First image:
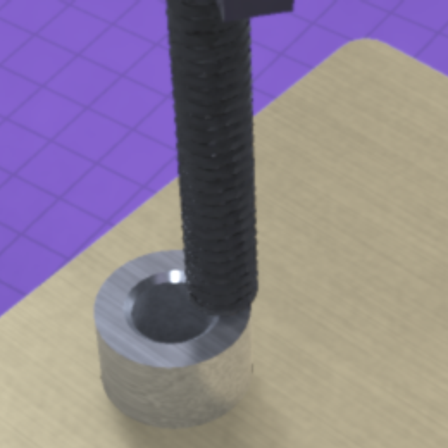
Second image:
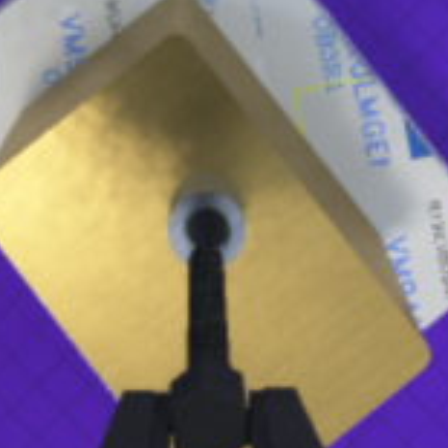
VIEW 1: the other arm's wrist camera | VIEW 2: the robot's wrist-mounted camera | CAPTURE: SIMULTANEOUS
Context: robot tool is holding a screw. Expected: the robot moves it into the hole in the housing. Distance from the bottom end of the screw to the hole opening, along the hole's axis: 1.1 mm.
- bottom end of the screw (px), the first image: (222, 291)
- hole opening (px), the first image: (172, 307)
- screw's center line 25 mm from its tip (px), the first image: (210, 49)
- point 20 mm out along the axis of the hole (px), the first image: (159, 121)
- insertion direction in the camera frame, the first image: [0.05, 0.59, 0.80]
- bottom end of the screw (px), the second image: (206, 260)
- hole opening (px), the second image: (206, 231)
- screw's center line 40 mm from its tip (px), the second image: (209, 414)
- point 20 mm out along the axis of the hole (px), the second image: (208, 293)
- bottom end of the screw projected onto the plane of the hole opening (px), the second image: (206, 256)
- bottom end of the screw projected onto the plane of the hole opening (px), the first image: (222, 301)
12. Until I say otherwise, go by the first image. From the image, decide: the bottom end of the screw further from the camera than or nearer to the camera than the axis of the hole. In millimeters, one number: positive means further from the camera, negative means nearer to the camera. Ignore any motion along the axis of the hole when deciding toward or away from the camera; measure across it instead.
0
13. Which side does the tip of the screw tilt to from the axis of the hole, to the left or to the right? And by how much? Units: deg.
0°
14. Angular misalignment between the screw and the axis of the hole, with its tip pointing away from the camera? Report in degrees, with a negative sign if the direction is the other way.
0
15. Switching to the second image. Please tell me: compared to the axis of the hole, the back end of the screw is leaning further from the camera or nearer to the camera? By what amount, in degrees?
nearer, 1°
